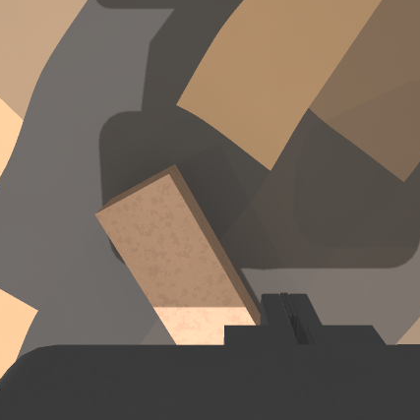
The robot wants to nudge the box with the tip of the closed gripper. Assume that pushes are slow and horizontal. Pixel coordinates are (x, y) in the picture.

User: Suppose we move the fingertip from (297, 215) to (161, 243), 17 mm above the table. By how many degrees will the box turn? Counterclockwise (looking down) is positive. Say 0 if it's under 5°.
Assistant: 33
